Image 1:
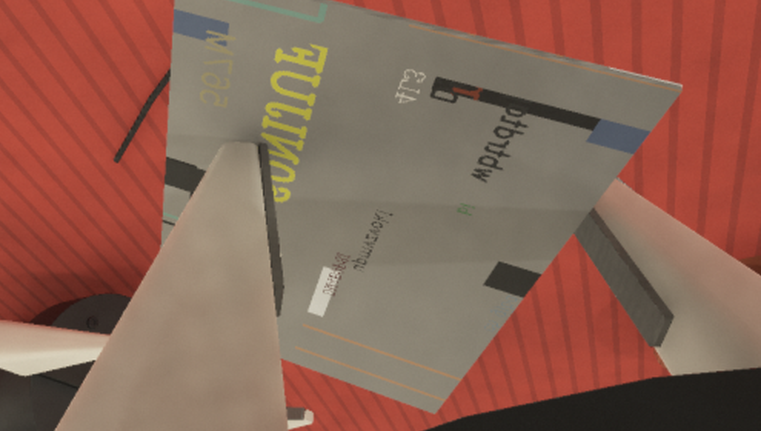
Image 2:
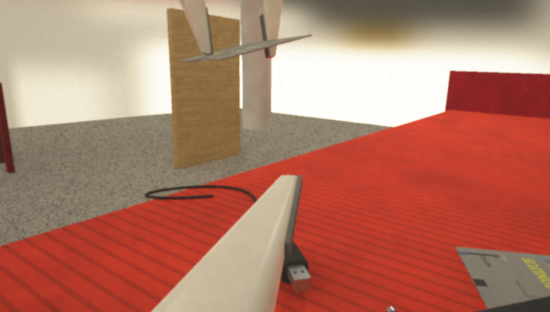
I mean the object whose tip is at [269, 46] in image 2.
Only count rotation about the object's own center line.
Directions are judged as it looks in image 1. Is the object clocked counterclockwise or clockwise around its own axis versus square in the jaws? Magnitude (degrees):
Clockwise, 16.0°

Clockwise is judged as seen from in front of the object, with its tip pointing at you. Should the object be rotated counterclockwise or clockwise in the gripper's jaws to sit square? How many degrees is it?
Clockwise, 16.0°

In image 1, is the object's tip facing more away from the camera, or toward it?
Away

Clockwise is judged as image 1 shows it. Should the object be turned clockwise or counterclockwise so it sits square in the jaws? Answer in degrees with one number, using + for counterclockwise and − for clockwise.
16.0

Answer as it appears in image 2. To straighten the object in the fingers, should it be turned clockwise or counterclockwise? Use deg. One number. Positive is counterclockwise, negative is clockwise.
-16.0
